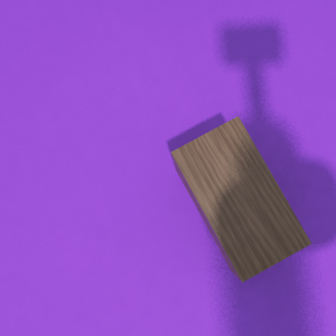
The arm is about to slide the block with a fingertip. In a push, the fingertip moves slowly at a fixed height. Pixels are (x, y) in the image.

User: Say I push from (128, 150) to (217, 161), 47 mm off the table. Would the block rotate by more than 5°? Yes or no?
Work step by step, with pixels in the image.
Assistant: In the image, it goes mostly right.
The center of mass is at (234, 201).
The push's line passes above the center of mass.
Pushing right, above the center of mass, turns it clockwise.
Answer: Yes
